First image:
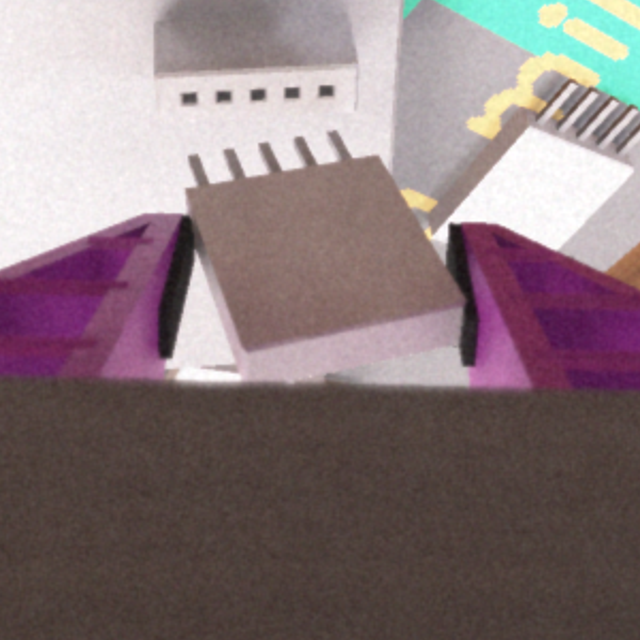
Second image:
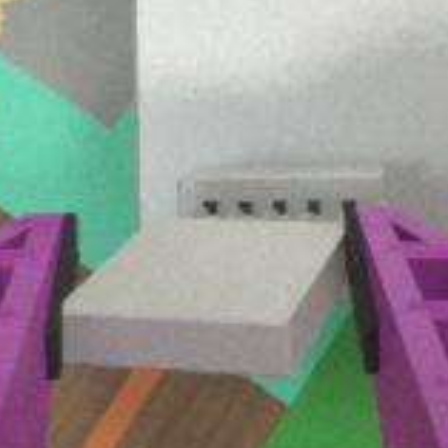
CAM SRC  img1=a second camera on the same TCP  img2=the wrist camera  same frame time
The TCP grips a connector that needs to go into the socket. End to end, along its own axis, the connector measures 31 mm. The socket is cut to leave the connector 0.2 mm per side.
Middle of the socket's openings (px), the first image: (258, 95)
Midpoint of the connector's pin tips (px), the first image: (263, 147)
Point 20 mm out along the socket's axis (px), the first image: (272, 239)
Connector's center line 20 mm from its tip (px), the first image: (319, 265)
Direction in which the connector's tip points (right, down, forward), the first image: [-0.31, -0.54, 0.78]
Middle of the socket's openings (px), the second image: (279, 208)
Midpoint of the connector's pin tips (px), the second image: (273, 216)
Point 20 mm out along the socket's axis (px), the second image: (262, 233)
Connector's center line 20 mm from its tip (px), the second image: (213, 291)
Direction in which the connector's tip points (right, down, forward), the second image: [0.28, -0.11, 0.95]
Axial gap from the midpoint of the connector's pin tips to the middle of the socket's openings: 7.6 mm
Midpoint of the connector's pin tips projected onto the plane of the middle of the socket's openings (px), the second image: (279, 208)
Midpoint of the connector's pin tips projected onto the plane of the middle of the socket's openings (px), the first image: (258, 95)
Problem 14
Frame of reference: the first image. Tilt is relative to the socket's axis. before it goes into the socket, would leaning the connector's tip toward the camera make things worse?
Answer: no
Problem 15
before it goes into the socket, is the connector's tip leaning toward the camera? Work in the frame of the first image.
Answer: no
